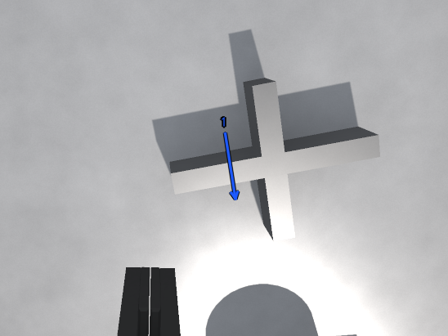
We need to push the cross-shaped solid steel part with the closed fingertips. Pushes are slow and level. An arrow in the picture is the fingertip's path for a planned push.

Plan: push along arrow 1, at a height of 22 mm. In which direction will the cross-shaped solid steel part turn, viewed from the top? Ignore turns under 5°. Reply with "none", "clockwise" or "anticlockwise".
anticlockwise
